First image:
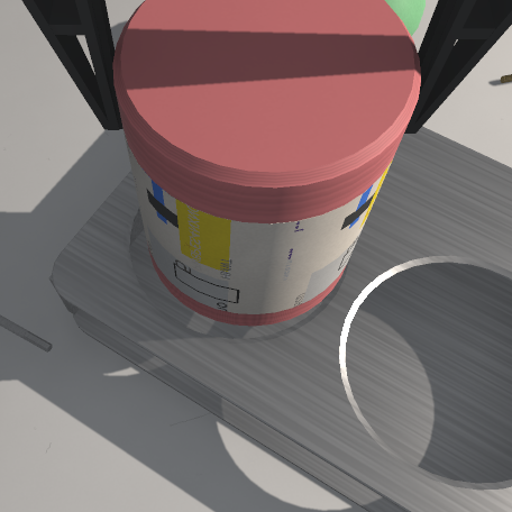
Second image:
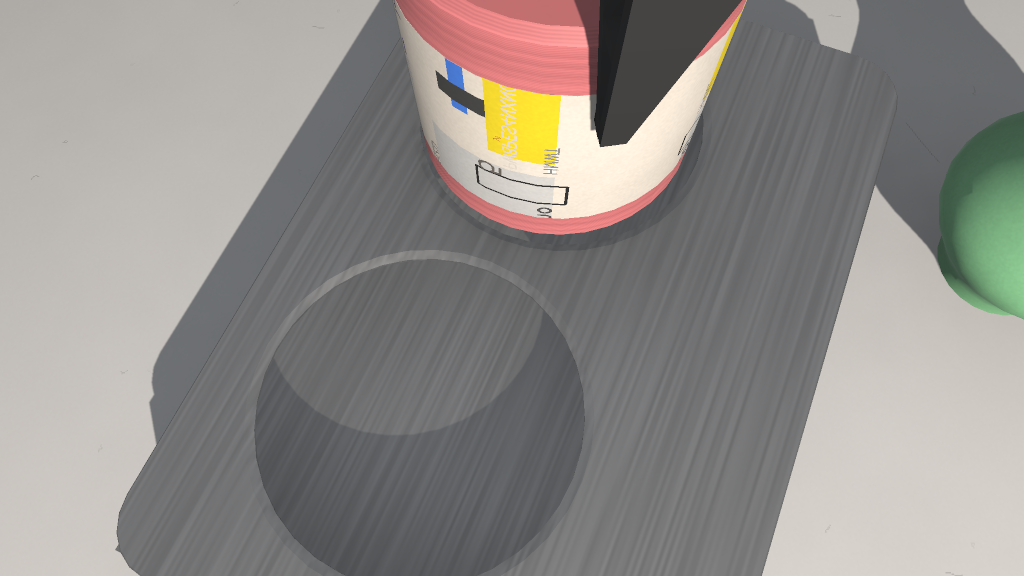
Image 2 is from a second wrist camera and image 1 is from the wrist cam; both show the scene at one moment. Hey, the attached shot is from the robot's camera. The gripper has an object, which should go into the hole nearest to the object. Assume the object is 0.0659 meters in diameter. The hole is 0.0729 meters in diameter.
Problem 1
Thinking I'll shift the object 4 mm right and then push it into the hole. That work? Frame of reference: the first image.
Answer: No. That move goes the wrong way. Shift the object 4 mm left. Then push it straight in.
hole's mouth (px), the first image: (236,238)
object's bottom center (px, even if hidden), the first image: (248,237)
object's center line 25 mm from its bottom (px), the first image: (253,188)
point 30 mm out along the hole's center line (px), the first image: (240,180)
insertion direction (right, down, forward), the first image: [0.01, 0.34, 0.94]
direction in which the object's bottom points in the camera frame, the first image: [0.00, 0.35, 0.94]
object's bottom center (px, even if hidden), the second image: (555,117)
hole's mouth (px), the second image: (561,114)
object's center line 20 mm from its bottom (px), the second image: (559,66)
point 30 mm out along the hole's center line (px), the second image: (567,33)
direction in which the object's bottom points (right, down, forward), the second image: [0.01, 0.35, 0.94]
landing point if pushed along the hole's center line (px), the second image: (554,127)
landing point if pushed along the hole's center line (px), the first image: (247,244)
